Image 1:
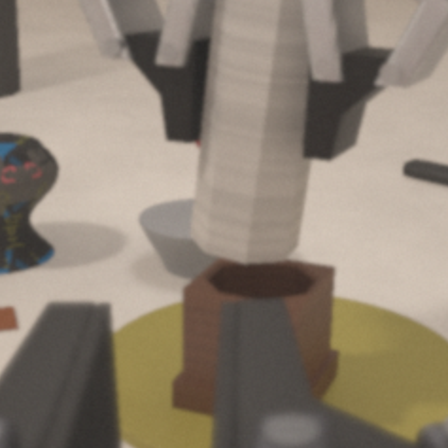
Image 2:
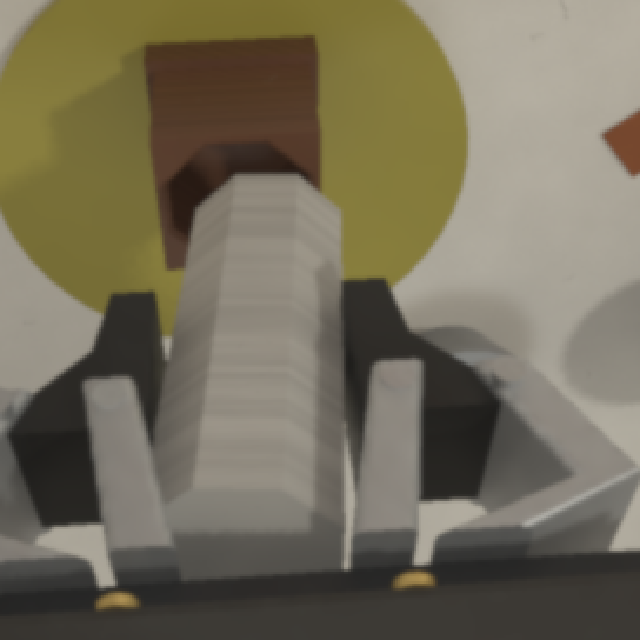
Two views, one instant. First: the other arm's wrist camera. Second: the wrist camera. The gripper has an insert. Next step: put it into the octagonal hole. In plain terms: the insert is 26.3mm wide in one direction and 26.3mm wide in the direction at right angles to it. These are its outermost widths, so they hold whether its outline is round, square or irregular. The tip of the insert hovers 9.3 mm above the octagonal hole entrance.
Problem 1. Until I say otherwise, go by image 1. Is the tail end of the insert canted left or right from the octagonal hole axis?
Right
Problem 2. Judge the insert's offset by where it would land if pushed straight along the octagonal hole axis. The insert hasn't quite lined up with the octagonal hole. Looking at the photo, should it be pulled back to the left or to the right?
It should be pulled back to the right.
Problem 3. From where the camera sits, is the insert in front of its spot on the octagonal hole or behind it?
behind
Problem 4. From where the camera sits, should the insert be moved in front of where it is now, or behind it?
in front
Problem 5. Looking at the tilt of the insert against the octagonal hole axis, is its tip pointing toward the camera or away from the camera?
Away
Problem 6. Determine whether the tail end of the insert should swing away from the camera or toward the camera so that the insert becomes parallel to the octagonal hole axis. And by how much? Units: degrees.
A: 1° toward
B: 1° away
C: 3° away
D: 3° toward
C
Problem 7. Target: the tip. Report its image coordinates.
(244, 241)
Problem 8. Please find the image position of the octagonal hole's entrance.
(261, 277)
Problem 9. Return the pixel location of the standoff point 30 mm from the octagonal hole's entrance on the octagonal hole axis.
(265, 167)
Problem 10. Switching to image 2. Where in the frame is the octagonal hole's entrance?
(239, 204)
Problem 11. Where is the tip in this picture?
(269, 233)
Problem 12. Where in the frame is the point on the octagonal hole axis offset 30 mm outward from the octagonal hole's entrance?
(245, 312)
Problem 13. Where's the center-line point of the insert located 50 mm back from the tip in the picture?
(250, 450)
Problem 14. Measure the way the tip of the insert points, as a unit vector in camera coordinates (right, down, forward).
[0.04, -0.64, 0.77]
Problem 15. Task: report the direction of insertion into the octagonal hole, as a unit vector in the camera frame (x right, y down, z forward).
[-0.06, -0.64, 0.77]
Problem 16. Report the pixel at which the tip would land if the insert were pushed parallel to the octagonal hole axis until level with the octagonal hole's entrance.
(266, 203)
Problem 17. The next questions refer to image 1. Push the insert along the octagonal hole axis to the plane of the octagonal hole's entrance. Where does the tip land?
(243, 274)
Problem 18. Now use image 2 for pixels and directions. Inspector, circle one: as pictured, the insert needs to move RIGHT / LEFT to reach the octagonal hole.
Left
